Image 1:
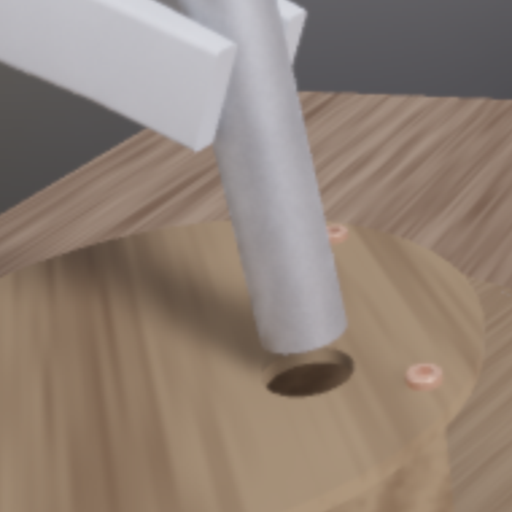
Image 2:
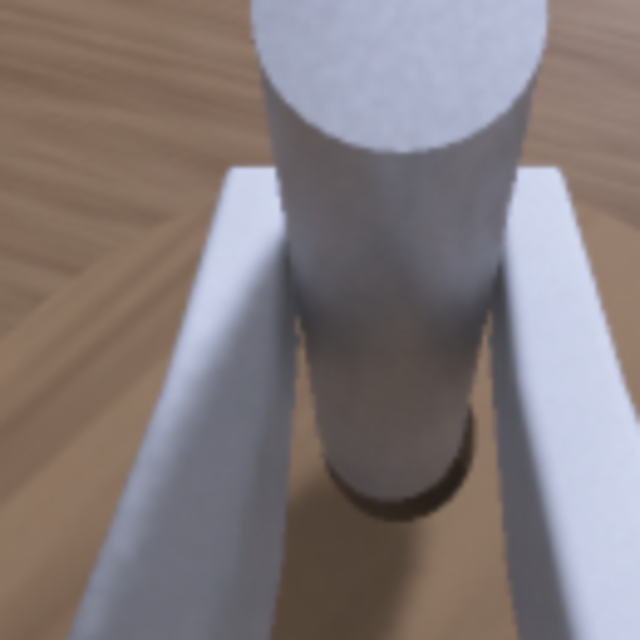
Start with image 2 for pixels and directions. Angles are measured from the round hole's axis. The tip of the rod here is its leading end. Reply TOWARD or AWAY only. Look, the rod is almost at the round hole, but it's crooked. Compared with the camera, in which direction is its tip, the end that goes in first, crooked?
AWAY
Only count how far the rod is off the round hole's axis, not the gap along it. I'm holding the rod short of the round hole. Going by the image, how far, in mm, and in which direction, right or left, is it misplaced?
1.0 mm, left
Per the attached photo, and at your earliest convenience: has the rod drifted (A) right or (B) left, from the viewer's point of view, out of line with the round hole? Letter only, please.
B
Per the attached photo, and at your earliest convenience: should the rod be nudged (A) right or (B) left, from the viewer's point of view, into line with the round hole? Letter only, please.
A
